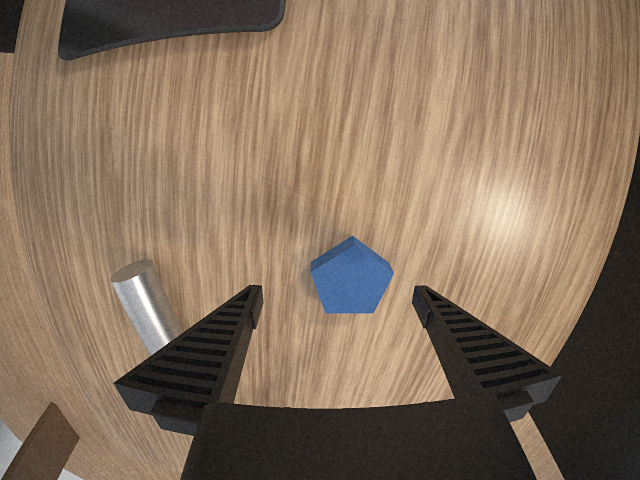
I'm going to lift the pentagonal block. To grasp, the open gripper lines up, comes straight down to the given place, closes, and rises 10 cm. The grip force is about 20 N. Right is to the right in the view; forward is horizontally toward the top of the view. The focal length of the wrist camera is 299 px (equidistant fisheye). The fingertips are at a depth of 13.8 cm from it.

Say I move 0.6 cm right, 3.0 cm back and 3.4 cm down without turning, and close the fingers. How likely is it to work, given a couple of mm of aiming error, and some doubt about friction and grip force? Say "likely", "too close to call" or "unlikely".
likely

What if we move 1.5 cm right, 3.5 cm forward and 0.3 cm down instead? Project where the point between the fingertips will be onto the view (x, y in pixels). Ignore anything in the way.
[374, 222]
